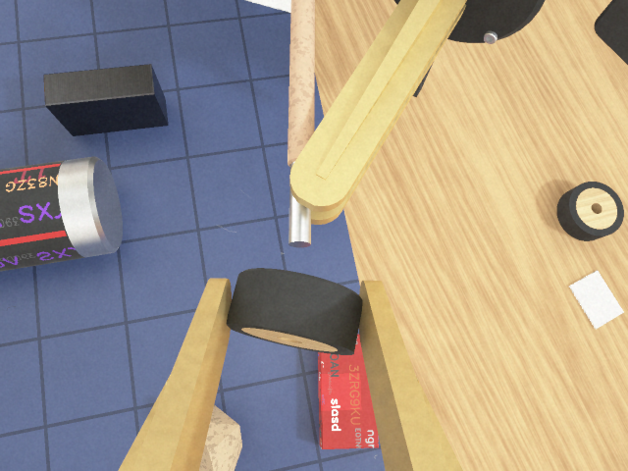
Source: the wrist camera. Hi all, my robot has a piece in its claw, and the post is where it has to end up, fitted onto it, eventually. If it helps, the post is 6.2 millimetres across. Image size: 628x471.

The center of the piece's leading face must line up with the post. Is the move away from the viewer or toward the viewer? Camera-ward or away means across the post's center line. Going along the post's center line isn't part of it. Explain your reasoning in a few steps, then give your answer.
Leading end at x=301, y=287, post at x=299, y=244
Gap along the axis ≈ 13.2 mm
Pushed straight on, it lands at x=301, y=238
Its miss has a component of 6.1 px toward the viewer
Scale that way ≈ 1.07 px/mm
Offset = 6.1 / 1.07 = 5.7 mm
So: away
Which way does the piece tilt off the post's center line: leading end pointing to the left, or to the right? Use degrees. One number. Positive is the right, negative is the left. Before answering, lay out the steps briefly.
Leading end at x=301, y=287
10 mm back along its center line: x=292, y=325
If it were straight, that would be at x=300, y=326
The difference has a component of 8.1 px to the left
At about 3.98 px/mm, that's 8.1 / 3.98 = 2.0 mm
Its back end leans asin(2.0 / 10) = 12° that way, so its leading end points to the right
So: 12
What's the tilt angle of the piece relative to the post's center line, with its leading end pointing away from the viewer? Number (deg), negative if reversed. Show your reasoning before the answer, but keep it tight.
If it were straight, the piece would be seen about 78° from end-on
It's seen about 78° from end-on
Its back end leans 78 - 78 = 0°
So: 0
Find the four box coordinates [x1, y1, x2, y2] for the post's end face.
[288, 241, 310, 247]
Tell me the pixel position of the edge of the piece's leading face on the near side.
x=301, y=272
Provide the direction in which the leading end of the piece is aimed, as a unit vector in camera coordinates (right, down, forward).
[0.21, -0.93, 0.31]
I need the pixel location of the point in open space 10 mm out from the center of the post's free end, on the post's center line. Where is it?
x=299, y=280
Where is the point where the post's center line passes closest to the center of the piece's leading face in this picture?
x=299, y=291
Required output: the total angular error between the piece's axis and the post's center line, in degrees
12 degrees
